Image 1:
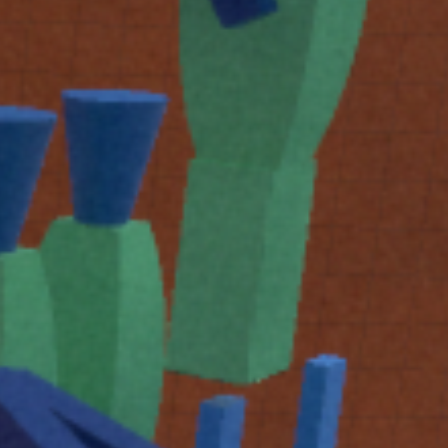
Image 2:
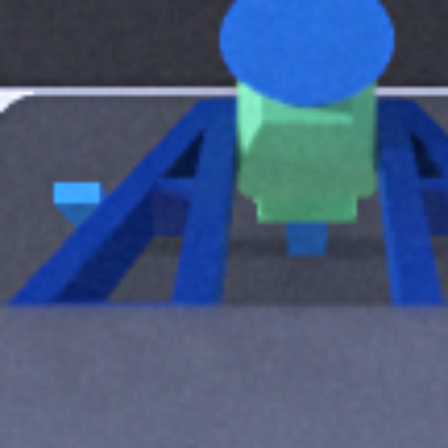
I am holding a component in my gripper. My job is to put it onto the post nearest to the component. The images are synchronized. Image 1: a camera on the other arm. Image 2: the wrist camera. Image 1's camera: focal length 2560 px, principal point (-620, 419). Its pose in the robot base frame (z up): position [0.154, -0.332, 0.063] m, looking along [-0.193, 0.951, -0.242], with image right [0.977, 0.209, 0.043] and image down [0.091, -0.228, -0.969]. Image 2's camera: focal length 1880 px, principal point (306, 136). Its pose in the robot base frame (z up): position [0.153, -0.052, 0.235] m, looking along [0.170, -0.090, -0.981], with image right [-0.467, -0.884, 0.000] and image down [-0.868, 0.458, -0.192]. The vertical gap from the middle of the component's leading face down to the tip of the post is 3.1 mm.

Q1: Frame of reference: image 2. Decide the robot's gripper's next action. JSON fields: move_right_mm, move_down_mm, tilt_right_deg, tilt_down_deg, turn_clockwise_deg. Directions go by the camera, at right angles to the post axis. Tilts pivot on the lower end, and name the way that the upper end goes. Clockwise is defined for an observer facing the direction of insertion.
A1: {"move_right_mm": 0.0, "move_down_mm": 0.0, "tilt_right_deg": 0, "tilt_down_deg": 0, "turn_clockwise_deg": 0}
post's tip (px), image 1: (223, 400)
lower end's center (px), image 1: (227, 370)
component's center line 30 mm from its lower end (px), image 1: (264, 70)
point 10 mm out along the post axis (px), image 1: (235, 302)
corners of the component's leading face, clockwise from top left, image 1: (162, 371), (208, 355), (291, 369), (246, 387)
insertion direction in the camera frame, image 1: [-0.04, 0.97, 0.24]
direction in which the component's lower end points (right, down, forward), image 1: [-0.04, 0.97, 0.24]
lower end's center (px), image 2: (306, 188)
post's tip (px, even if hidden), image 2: (306, 192)
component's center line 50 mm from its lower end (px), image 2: (306, 101)
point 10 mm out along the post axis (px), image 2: (306, 178)
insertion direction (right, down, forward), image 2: [0.00, 0.19, 0.98]
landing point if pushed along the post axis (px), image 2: (306, 192)
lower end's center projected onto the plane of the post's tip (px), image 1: (223, 400)
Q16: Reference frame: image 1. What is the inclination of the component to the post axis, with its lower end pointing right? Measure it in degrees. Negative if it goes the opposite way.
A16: 0.0
